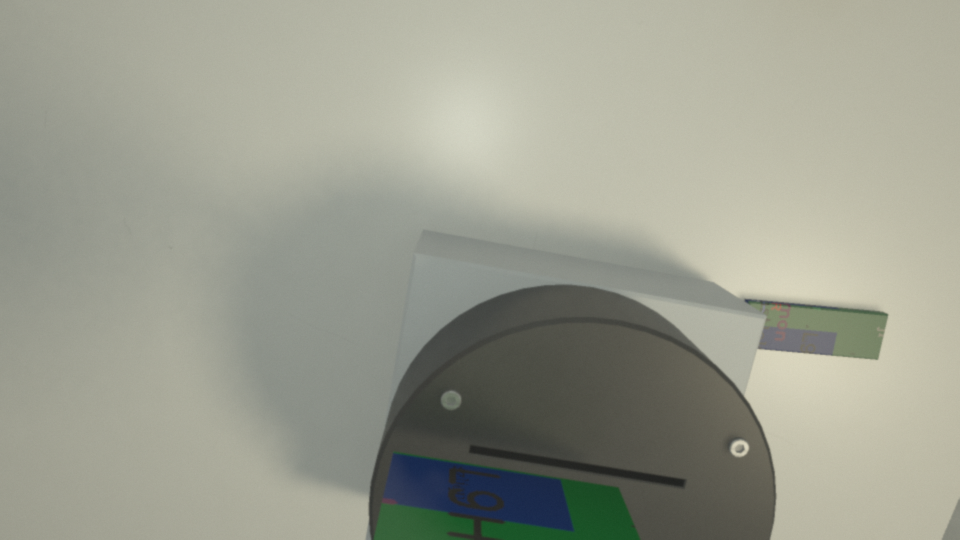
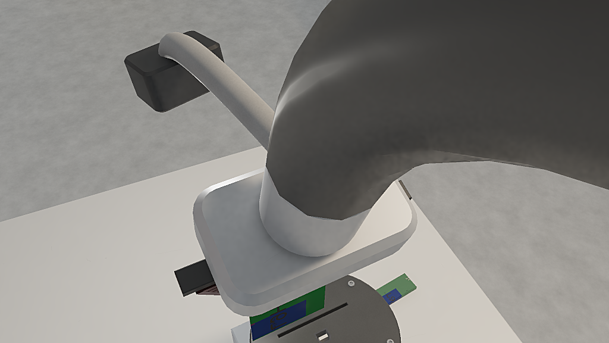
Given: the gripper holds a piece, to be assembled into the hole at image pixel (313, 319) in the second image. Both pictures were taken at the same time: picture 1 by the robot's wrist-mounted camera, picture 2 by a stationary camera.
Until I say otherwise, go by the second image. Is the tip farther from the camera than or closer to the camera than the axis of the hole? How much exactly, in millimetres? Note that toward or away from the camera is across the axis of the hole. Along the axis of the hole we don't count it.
8.1 mm closer
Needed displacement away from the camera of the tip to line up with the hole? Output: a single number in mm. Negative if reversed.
8.1
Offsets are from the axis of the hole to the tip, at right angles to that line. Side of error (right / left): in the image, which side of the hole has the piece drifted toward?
Left
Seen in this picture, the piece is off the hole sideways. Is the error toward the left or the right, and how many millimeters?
Toward the left, 17.0 mm
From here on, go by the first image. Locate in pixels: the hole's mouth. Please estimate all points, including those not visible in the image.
[578, 467]
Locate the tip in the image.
[506, 470]
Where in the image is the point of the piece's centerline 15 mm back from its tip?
[510, 504]
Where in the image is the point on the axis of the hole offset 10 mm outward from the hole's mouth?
[584, 487]
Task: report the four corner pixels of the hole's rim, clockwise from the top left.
[471, 446], [684, 480], [682, 487], [470, 453]
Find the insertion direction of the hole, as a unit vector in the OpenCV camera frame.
[-0.03, -0.21, 0.98]
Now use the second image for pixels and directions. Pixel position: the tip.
[289, 323]
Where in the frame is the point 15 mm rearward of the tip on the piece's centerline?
[288, 312]
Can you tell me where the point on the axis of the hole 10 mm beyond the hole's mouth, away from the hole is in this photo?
[313, 312]
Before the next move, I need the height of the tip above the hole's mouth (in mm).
9.2
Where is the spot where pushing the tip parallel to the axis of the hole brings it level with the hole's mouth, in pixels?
[289, 330]
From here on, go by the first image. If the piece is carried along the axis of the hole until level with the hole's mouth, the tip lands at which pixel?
[504, 452]
